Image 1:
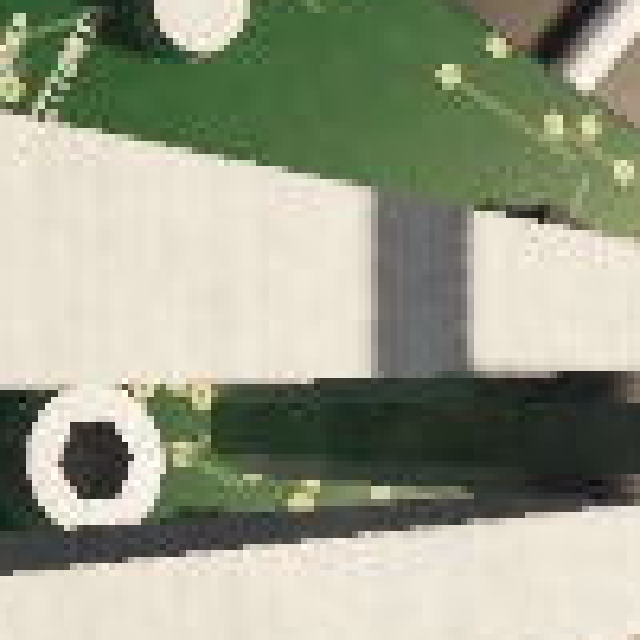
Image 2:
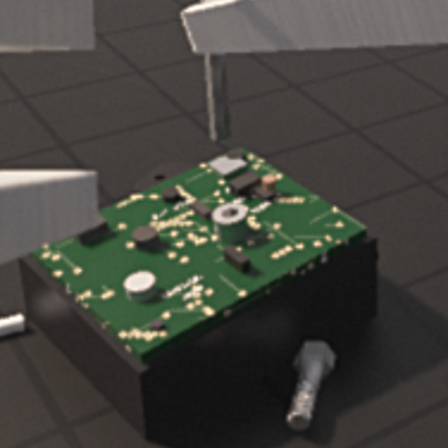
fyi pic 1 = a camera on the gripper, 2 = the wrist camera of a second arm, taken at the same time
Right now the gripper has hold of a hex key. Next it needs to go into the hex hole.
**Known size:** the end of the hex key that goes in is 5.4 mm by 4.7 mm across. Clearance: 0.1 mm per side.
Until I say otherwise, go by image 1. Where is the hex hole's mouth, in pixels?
[96, 460]
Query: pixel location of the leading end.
[246, 426]
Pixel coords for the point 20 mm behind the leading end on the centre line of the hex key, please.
[412, 430]
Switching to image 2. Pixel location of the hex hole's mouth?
[229, 212]
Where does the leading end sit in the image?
[221, 138]
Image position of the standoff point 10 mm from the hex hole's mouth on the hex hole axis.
[225, 184]
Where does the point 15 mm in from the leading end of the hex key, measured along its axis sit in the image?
[217, 90]
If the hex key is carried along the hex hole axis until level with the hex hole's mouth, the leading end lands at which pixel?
[232, 214]
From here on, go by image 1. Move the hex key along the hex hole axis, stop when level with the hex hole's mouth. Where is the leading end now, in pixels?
[78, 451]
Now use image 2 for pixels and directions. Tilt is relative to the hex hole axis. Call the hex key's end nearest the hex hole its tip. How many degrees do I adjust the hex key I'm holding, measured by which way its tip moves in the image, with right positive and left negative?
4°
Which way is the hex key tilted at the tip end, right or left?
Left
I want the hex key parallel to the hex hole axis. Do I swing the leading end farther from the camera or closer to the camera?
farther
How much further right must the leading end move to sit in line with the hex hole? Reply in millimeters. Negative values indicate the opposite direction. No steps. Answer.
-0.6
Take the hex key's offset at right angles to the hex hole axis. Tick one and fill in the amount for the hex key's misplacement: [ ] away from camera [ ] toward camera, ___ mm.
Toward camera, 1.2 mm
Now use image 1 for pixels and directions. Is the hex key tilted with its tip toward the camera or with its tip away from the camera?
It's tilted 2° with its tip away from the camera.
